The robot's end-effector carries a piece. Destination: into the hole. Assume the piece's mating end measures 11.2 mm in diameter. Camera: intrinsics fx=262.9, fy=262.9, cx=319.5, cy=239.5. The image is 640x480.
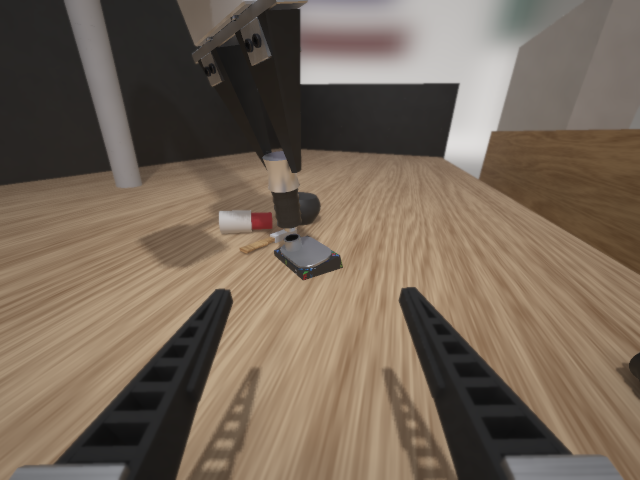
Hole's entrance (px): (291, 237)
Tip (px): (290, 228)
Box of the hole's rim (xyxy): [285, 234, 298, 241]
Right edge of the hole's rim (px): (298, 236)
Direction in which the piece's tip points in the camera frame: [0.07, 0.83, 0.55]
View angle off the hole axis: 62°
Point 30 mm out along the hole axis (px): (285, 206)
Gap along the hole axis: 10.8 mm
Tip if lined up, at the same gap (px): (289, 226)
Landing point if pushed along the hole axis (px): (292, 239)
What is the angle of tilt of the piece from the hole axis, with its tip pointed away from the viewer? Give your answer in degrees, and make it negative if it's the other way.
5
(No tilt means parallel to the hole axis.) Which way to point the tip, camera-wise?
Toward the camera.
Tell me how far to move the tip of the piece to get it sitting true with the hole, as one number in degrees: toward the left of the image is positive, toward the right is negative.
-3°
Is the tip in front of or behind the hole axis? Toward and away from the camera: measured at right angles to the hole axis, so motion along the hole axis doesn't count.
In front
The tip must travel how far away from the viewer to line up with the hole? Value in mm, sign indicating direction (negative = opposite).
3.9
